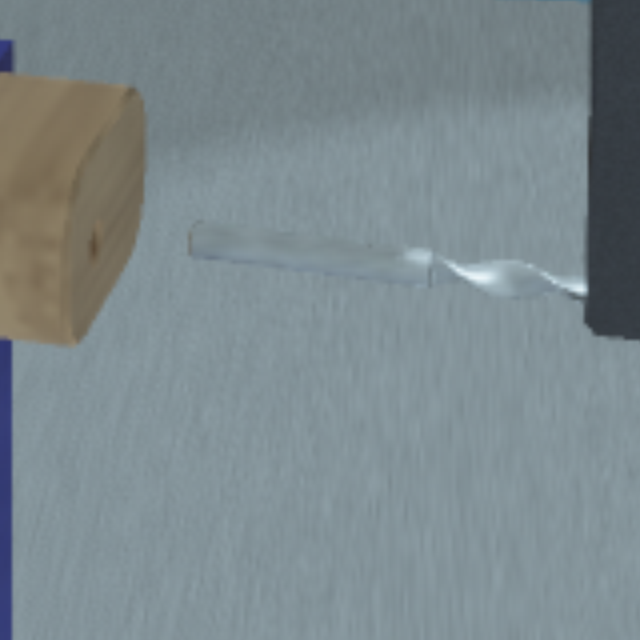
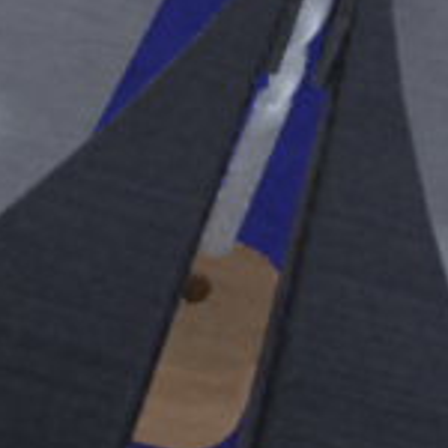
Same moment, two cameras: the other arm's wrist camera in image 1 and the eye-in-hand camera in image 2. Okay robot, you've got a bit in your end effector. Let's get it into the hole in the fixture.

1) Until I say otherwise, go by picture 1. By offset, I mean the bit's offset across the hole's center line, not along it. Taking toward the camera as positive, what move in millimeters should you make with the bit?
-1.5 mm

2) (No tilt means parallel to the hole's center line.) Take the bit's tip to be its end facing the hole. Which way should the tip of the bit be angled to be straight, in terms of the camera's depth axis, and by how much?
Toward the camera, 2°

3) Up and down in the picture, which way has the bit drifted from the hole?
Up

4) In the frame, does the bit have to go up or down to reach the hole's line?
It has to go down in the frame.
